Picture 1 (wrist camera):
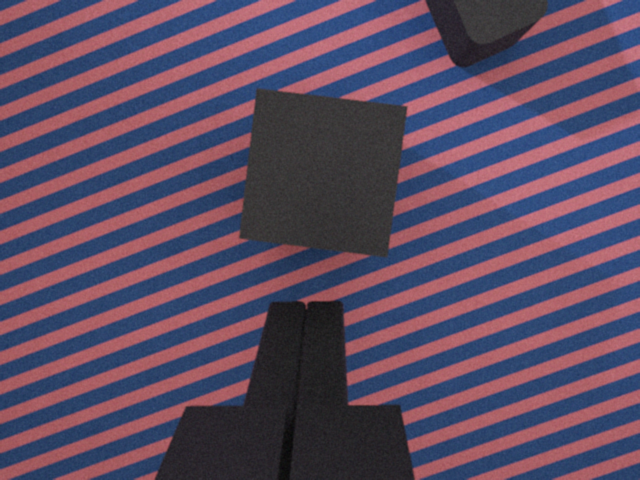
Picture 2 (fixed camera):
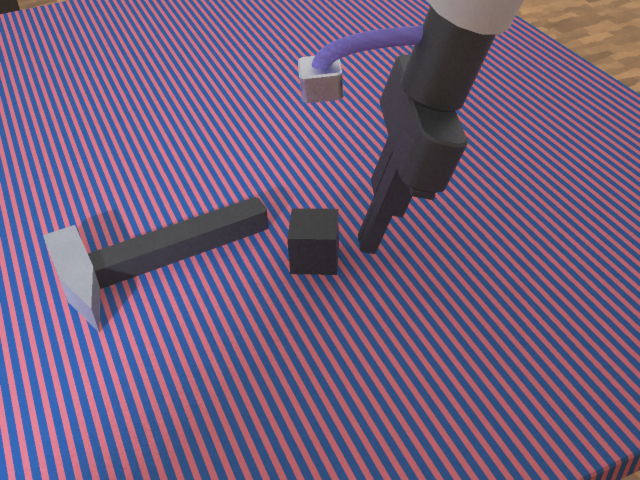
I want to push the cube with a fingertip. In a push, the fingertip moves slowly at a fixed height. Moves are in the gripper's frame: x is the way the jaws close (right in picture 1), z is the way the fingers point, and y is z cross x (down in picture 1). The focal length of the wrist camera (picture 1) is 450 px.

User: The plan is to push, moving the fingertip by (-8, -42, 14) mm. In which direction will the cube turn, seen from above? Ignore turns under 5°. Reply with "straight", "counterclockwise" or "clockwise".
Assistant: clockwise

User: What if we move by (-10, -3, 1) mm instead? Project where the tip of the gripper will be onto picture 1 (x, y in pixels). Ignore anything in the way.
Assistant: (276, 309)
